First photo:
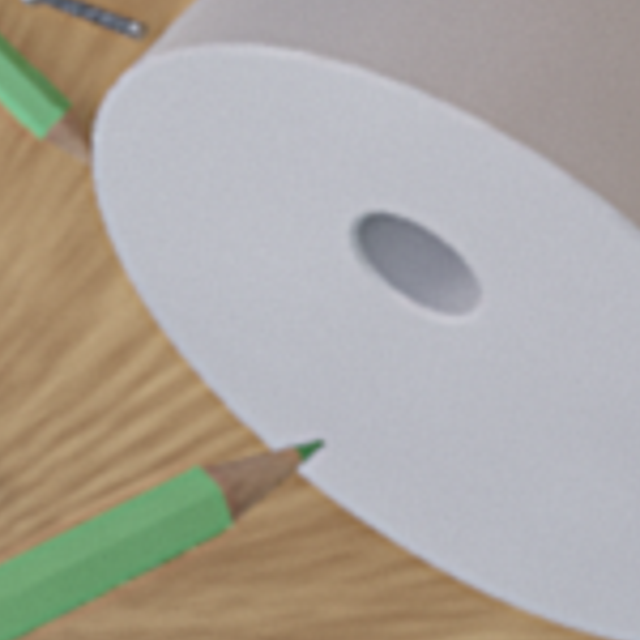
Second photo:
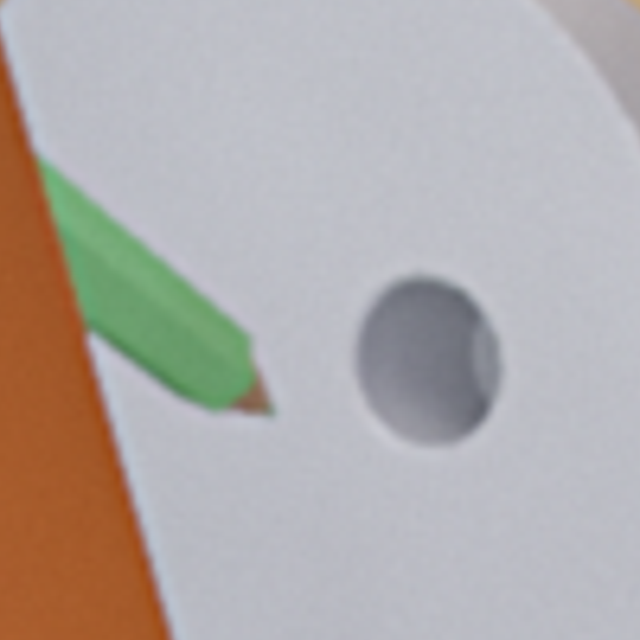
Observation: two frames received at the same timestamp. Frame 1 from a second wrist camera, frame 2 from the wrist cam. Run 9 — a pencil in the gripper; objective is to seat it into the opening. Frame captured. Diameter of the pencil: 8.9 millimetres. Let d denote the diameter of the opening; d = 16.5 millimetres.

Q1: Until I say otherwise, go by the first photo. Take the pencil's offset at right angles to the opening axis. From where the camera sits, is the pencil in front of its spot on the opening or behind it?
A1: behind

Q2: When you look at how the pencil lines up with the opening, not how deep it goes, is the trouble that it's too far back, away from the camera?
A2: Yes

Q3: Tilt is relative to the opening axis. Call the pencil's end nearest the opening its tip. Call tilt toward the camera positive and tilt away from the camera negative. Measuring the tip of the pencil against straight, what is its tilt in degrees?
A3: -4°

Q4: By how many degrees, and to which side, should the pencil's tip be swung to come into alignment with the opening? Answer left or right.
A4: 20 degrees, left

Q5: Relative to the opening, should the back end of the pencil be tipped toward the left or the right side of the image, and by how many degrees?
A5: Toward the right side, 20 degrees
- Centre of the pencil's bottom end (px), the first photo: (323, 442)
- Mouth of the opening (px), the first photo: (414, 268)
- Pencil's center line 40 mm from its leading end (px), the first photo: (19, 596)
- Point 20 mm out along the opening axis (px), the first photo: (307, 389)
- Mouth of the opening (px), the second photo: (423, 363)
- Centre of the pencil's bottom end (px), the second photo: (273, 413)
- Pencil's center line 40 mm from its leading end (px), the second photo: (103, 277)
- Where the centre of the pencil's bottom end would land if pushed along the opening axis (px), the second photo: (383, 404)
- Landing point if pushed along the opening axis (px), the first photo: (441, 307)

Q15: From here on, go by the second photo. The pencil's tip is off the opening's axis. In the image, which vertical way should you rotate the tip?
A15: Up

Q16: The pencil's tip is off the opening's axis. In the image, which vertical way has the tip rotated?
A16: Down
